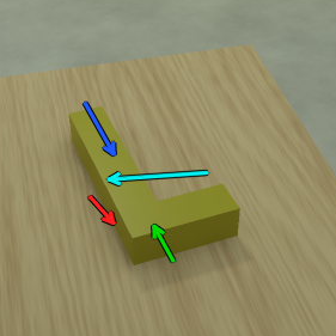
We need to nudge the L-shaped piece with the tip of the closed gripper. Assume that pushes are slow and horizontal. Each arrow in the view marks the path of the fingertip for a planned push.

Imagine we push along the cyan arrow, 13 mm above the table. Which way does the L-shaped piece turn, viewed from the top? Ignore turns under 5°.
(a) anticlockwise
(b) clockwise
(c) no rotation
a
